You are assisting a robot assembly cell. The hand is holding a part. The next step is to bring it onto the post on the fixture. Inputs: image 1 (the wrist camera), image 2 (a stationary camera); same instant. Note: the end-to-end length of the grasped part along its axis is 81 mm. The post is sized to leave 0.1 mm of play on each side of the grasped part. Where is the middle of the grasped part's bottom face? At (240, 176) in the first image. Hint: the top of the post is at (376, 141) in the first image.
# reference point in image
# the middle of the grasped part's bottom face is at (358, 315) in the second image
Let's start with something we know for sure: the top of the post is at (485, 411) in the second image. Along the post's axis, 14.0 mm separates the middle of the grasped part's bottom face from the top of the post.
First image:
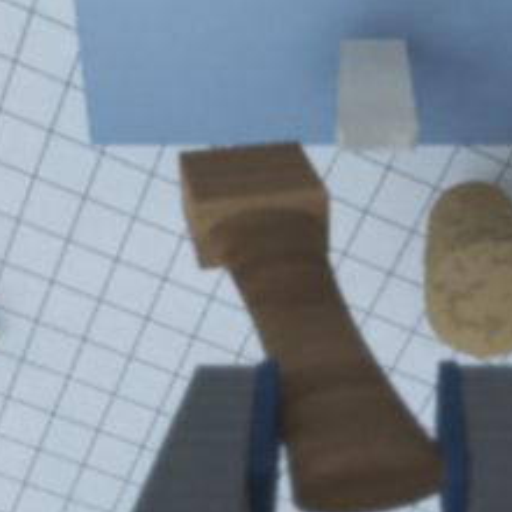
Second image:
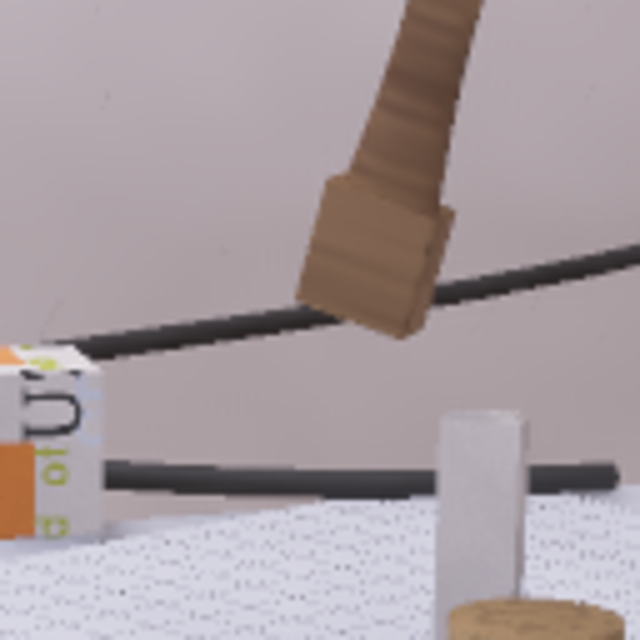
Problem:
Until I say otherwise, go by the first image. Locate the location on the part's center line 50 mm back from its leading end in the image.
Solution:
(306, 328)
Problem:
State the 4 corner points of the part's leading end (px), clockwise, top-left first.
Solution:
(176, 150), (300, 139), (301, 201), (181, 213)
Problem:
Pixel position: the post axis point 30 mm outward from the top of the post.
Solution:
(380, 210)
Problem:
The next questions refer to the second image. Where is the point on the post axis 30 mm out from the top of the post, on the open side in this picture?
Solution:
(491, 228)
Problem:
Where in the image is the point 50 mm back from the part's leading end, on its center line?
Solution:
(439, 22)
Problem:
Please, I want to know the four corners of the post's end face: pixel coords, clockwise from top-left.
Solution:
(449, 409), (454, 406), (520, 413), (515, 416)
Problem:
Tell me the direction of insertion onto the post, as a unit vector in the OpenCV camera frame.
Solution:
[-0.03, 0.95, 0.32]
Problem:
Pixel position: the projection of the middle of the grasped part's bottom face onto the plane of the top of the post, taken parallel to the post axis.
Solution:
(356, 399)
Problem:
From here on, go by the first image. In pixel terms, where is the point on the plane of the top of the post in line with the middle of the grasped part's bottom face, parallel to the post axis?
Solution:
(248, 146)
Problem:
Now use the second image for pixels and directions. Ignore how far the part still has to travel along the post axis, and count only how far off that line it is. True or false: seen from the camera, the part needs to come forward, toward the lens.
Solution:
True
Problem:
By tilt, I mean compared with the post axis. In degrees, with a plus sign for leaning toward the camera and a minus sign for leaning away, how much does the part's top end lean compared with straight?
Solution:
+6°
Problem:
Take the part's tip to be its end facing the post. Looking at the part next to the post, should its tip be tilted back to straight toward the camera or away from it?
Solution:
Its tip should be tilted back toward the camera.
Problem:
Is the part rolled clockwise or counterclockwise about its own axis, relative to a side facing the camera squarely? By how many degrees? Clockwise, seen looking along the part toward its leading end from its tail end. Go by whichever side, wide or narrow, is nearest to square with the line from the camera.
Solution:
Clockwise, 17°
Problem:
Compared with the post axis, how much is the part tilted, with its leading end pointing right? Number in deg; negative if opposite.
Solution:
-14
